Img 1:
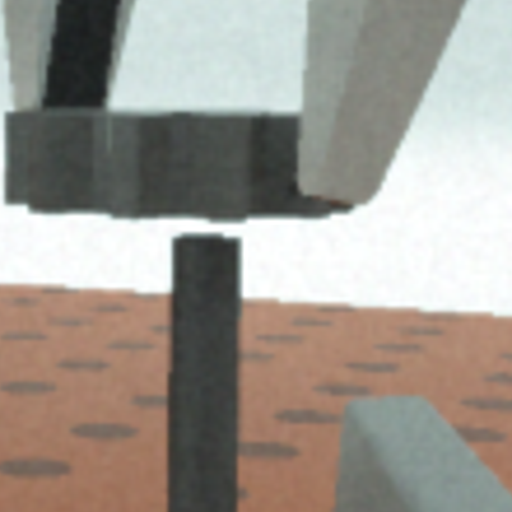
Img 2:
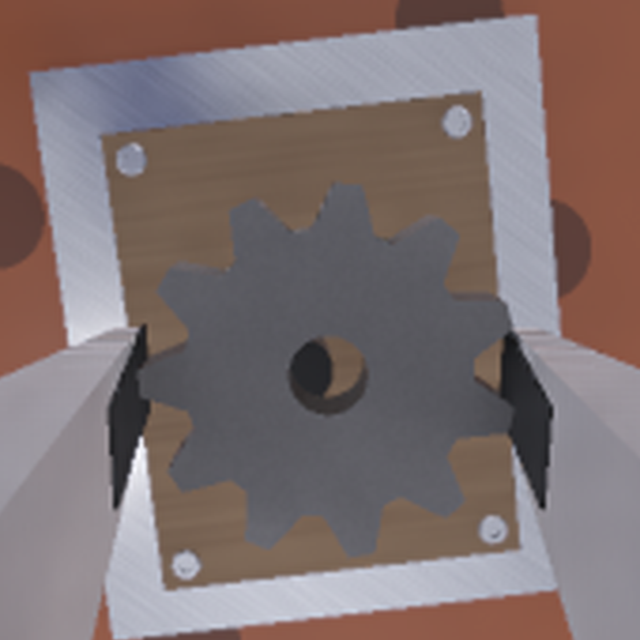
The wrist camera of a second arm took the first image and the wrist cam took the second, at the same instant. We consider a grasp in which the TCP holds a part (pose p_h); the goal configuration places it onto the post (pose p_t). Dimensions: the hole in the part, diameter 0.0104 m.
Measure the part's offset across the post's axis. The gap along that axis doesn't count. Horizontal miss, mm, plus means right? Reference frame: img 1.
-4 mm
